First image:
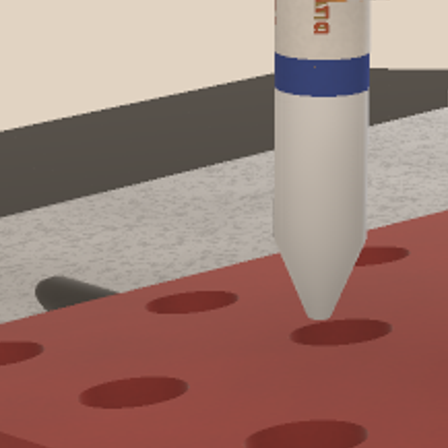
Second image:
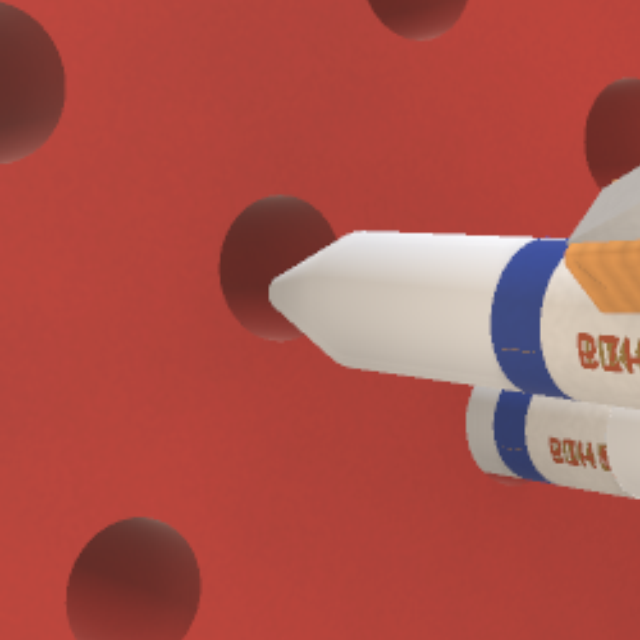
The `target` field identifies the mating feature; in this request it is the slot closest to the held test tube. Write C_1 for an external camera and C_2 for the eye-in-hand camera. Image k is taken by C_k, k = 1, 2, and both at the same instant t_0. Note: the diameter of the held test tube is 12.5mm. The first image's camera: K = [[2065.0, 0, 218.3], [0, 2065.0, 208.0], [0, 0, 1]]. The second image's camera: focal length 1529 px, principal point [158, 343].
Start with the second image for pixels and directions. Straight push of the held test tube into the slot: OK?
Not yet. Tilt the held test tube's back end 2.6 deg toward the top of the picture and 7.5 deg nearer to the camera, pivoting on its tip. Shift the held test tube 2.4 mm toward the top of the picture and 2.0 mm further from the camera. Then guide it straight in.
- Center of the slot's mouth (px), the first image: [340, 332]
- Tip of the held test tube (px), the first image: [319, 316]
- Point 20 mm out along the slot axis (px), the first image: [327, 189]
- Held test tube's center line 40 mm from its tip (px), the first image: [322, 28]
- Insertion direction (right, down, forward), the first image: [0.10, 0.98, 0.18]
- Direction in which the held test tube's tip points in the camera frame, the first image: [0.00, 0.96, 0.27]
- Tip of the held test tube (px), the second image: [280, 292]
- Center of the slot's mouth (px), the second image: [281, 268]
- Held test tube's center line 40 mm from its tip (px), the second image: [625, 323]
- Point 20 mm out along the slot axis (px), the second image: [407, 268]
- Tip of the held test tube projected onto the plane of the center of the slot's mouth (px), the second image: [264, 292]
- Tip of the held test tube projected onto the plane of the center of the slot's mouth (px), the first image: [320, 336]
